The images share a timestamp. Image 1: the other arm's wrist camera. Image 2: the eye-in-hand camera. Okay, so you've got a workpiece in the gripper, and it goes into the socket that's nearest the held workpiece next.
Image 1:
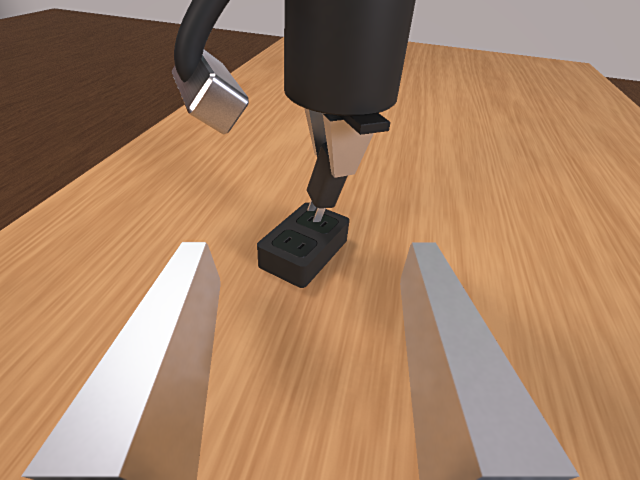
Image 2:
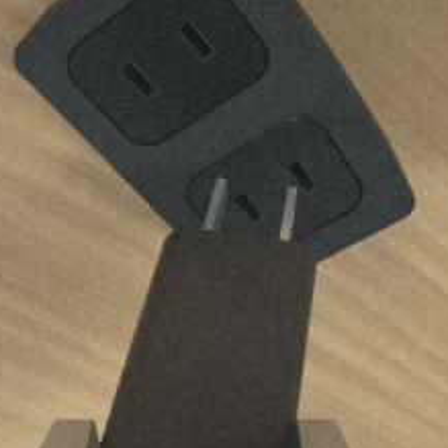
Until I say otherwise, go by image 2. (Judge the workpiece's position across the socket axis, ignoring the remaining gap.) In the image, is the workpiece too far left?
Yes
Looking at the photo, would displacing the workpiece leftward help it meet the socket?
No
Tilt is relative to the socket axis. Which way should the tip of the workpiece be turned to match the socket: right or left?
Left
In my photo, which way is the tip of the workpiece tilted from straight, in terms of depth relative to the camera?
Toward the camera
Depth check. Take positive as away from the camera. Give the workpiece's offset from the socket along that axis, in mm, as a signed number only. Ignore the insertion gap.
-6.4
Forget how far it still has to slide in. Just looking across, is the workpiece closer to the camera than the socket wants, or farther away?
closer
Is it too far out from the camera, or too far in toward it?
Too far in toward the camera, 6.4 mm.
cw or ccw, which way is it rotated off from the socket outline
cw
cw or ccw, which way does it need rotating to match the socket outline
ccw
